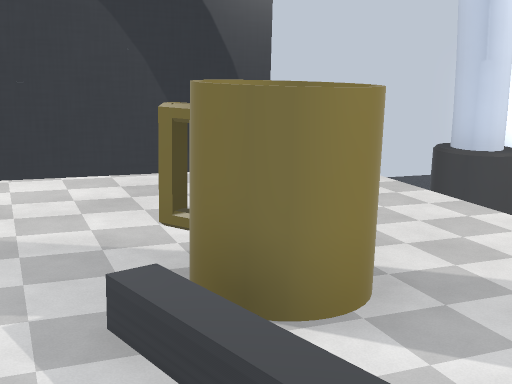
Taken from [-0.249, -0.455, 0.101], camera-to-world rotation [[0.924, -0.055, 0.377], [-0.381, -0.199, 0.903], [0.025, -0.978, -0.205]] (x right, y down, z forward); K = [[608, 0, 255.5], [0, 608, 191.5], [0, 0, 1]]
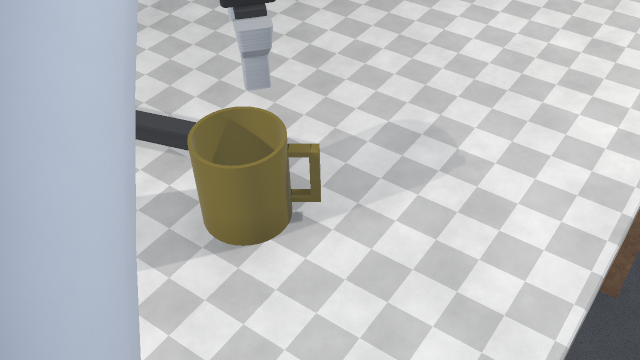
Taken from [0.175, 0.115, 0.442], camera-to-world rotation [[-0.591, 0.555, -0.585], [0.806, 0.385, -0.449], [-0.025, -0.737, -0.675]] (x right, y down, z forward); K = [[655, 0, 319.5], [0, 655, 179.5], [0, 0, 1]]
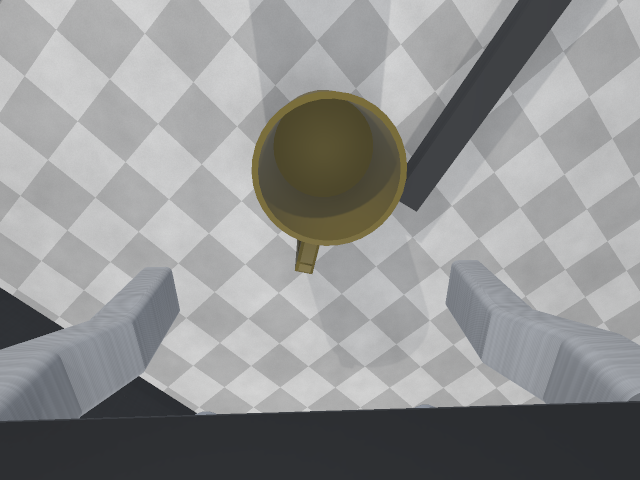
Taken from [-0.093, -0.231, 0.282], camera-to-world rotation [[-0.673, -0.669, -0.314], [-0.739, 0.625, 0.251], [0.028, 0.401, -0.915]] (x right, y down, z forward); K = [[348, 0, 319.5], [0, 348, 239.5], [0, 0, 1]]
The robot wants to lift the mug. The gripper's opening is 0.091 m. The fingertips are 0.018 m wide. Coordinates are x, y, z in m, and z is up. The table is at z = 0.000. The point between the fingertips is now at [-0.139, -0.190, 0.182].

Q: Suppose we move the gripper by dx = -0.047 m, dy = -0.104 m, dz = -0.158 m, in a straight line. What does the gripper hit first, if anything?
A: The mug
